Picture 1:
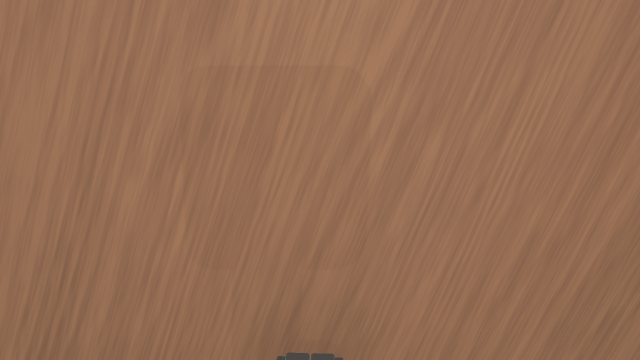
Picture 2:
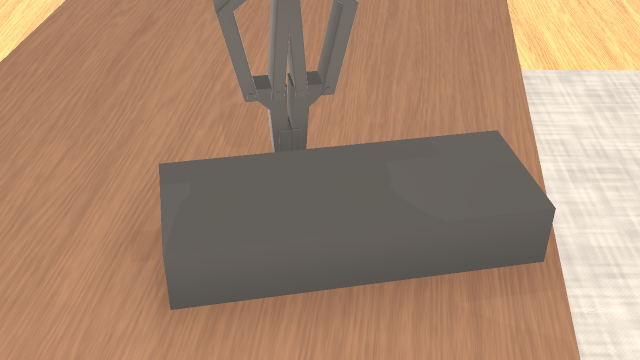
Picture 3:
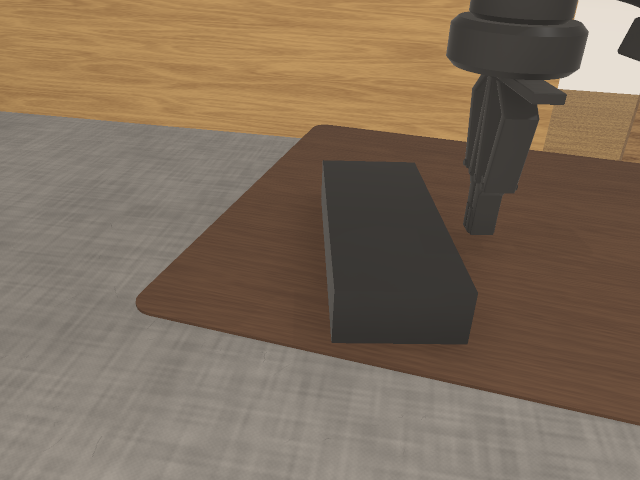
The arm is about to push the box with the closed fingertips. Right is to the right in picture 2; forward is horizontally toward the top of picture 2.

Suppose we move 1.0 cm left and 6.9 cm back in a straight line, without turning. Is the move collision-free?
No.
